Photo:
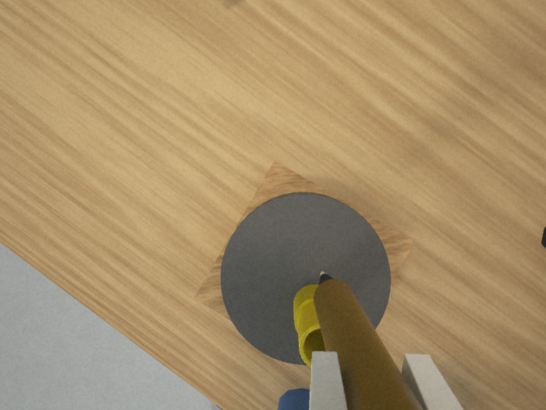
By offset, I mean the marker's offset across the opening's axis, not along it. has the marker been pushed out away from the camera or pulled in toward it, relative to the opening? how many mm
pulled in toward the camera, 41.6 mm
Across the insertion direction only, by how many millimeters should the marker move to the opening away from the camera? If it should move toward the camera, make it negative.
+41.6 mm
